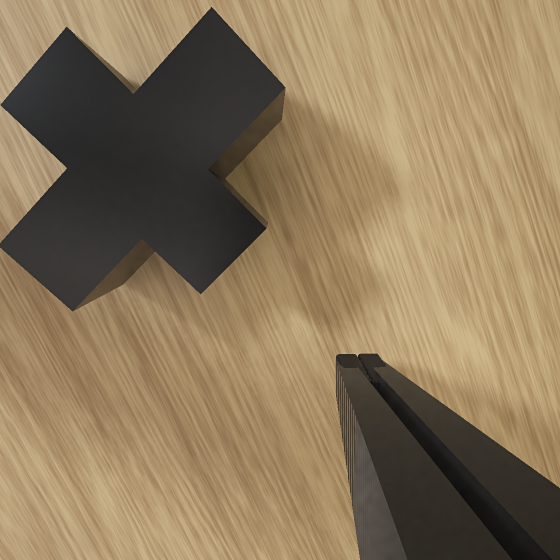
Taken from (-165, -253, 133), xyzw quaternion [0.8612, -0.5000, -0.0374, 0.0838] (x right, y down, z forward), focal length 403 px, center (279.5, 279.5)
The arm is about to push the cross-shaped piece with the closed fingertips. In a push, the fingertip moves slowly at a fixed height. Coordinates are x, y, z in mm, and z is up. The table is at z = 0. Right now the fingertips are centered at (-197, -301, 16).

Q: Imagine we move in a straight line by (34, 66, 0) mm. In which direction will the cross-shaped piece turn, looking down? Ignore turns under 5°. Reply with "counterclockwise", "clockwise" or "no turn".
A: counterclockwise

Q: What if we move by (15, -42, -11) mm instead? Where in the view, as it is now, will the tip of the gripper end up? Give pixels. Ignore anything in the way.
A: (477, 380)

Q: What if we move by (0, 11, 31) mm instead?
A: (343, 404)

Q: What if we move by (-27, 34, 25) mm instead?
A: (205, 440)
